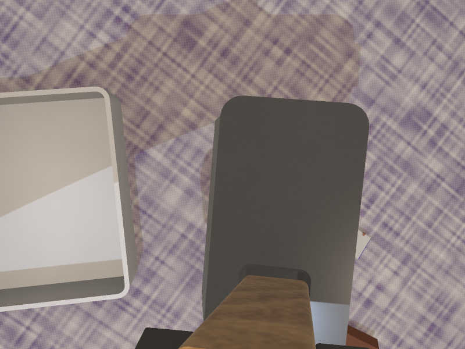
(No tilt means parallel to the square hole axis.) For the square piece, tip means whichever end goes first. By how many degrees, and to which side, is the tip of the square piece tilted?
4° to the right

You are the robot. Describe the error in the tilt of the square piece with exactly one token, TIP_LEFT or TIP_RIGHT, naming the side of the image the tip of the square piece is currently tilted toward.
TIP_RIGHT

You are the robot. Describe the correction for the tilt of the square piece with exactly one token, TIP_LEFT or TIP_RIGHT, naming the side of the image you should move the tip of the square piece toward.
TIP_LEFT

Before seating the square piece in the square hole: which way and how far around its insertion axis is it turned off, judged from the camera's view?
counterclockwise 2°

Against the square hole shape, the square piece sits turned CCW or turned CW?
CCW

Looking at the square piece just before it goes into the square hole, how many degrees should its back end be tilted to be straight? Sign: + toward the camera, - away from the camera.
-10°

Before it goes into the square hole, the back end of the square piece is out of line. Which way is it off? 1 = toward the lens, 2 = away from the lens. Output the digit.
1

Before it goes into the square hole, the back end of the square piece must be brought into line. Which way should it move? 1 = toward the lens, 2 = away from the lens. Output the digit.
2
